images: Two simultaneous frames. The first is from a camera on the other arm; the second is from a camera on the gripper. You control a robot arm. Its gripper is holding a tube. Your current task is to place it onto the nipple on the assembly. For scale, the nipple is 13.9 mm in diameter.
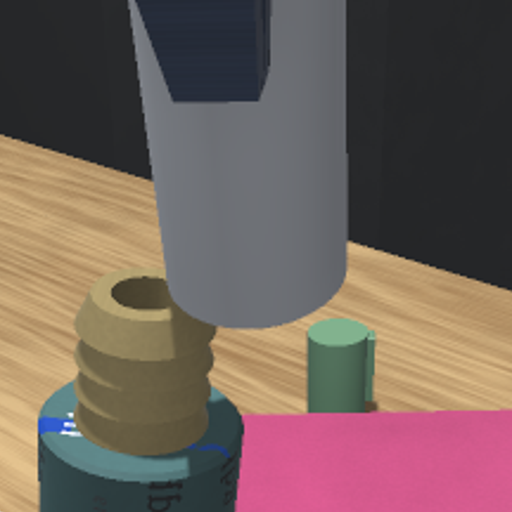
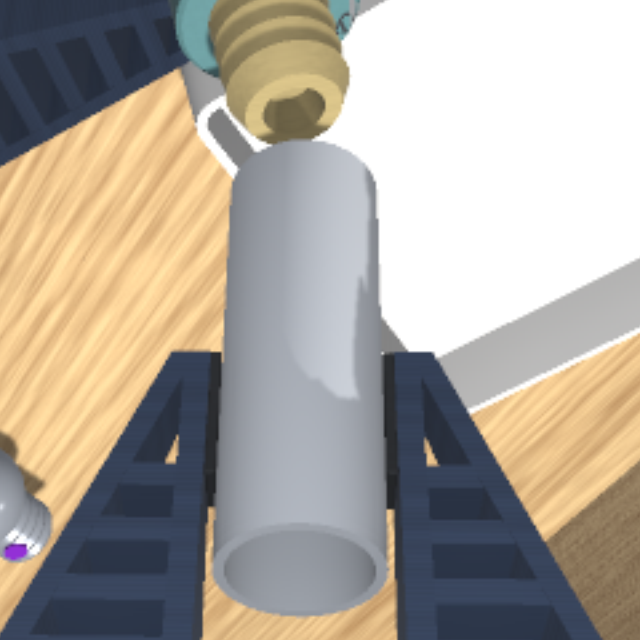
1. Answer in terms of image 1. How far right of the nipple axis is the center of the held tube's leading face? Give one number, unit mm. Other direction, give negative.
10.1
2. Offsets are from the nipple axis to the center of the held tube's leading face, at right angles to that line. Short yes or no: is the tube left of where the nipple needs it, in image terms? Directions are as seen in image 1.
No
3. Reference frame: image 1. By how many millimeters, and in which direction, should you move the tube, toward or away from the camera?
1.0 mm away from the camera
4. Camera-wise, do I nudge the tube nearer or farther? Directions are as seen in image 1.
farther
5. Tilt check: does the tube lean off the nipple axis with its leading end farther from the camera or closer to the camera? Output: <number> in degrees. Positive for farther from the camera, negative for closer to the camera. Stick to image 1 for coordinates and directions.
11.1
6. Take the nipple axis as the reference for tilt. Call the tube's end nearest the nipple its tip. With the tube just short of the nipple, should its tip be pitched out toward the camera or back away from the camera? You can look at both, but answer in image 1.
Out toward the camera
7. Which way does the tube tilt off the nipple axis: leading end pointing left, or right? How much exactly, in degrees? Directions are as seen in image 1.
8.7° right
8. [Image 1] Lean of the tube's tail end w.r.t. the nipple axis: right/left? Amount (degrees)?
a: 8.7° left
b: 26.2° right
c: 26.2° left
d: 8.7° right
a
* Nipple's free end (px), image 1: (146, 293)
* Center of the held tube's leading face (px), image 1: (256, 273)
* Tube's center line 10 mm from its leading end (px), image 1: (249, 179)
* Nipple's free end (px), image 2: (294, 110)
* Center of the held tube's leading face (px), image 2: (303, 194)
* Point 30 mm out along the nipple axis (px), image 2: (355, 337)
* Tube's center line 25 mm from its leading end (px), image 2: (302, 363)
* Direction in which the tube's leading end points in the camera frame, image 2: [0.03, -0.82, 0.57]
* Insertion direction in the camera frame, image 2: [-0.19, -0.87, 0.46]
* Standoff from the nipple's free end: 3.2 mm
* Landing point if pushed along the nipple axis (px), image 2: (297, 172)
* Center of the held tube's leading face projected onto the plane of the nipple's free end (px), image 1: (252, 304)
